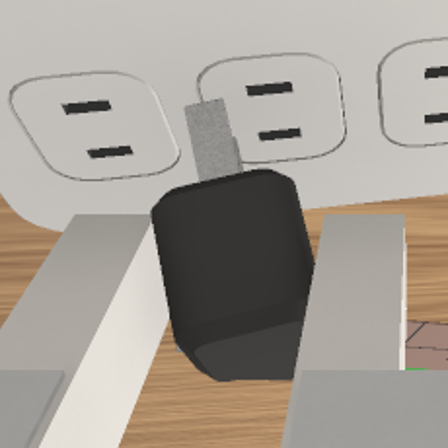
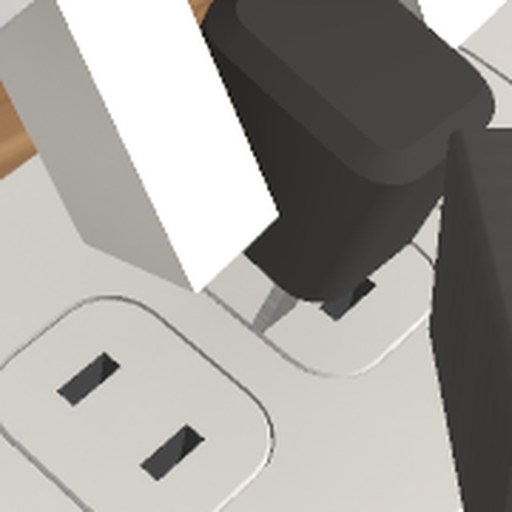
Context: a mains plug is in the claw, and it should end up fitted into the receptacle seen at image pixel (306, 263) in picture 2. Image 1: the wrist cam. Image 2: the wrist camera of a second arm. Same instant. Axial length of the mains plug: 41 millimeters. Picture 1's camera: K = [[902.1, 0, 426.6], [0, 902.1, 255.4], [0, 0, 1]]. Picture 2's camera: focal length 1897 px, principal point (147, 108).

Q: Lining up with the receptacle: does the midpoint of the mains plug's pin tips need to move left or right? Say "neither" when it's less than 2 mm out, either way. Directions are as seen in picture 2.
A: Right
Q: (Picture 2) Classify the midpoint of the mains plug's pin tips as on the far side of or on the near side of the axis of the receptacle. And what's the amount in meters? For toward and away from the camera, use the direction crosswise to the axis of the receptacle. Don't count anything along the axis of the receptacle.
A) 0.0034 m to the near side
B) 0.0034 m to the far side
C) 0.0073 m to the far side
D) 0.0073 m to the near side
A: D
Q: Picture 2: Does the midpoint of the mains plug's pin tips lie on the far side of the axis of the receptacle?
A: No
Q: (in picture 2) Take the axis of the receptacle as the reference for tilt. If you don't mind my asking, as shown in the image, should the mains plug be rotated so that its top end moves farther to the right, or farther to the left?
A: Its top end should move 11° farther to the left.
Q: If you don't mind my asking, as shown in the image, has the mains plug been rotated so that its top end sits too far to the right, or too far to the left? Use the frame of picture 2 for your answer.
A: Its top end sits 11° too far to the right.
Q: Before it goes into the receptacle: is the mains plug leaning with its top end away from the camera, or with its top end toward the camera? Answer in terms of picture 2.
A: away
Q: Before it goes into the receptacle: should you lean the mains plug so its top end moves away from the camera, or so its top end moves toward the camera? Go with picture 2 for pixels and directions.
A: toward
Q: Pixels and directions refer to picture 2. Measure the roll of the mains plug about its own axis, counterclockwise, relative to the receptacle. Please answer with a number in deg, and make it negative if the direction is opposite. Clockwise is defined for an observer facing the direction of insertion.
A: 0
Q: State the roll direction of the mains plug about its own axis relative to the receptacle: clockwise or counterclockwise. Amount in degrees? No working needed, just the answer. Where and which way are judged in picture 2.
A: 0 degrees
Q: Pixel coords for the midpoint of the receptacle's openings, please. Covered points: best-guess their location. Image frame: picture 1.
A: (274, 112)
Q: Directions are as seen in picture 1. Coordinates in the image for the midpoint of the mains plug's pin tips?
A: (211, 123)
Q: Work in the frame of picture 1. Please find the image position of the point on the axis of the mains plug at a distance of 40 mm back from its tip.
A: (260, 347)
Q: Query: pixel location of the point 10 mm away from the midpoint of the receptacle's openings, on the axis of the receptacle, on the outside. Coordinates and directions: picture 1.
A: (278, 160)
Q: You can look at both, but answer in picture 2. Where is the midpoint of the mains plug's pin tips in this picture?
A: (231, 280)
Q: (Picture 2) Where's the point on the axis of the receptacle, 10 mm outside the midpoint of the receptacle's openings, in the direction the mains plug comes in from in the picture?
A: (319, 212)
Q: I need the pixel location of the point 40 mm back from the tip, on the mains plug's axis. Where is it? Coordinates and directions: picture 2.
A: (356, 51)
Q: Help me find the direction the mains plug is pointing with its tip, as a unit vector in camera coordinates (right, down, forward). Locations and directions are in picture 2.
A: [-0.28, 0.63, 0.73]
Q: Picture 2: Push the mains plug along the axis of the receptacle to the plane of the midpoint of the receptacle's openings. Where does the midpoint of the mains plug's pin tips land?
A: (228, 296)
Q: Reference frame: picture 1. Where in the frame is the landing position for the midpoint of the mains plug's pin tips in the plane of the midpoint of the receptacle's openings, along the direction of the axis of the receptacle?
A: (210, 107)
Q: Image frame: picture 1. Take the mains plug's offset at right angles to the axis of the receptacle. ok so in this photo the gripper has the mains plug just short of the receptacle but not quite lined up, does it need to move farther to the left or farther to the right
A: farther to the right
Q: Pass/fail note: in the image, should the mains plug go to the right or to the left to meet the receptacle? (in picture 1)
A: To the right
